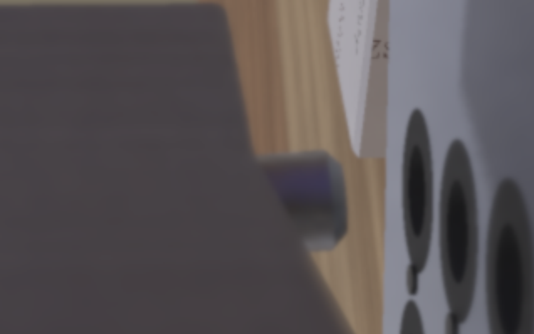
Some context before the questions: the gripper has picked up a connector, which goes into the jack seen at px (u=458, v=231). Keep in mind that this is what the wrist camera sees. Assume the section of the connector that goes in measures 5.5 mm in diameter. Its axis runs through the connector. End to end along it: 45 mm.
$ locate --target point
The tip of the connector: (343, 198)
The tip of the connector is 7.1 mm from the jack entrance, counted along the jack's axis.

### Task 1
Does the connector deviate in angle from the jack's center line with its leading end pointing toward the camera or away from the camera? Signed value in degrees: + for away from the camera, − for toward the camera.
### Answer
-3
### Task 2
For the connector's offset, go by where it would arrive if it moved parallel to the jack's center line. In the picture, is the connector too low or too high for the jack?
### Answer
It's too high in the picture.
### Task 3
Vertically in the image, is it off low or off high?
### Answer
High
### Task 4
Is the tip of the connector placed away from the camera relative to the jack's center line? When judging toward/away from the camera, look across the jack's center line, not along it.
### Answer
no
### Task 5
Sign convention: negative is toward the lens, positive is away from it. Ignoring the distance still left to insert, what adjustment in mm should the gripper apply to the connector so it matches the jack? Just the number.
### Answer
4.2
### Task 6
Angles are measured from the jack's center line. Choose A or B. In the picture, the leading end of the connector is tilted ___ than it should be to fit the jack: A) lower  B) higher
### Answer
B
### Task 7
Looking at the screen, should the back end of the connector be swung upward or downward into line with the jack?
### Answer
upward
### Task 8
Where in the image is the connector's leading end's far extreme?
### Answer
(339, 199)
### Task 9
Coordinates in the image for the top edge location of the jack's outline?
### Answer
(457, 179)
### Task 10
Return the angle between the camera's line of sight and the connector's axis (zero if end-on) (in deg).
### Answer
85
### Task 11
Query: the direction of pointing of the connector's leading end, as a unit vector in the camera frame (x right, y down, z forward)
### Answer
[1.00, -0.08, -0.03]
